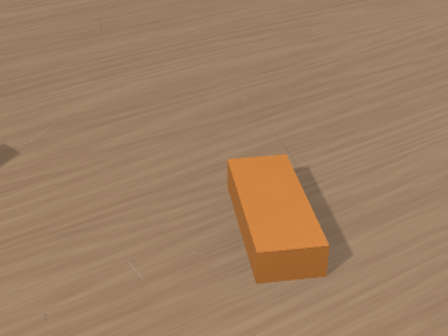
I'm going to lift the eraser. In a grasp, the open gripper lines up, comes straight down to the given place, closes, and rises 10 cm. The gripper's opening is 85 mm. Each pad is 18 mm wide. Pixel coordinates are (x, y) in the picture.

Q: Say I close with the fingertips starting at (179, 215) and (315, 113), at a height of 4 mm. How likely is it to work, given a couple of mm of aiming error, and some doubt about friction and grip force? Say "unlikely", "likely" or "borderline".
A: unlikely
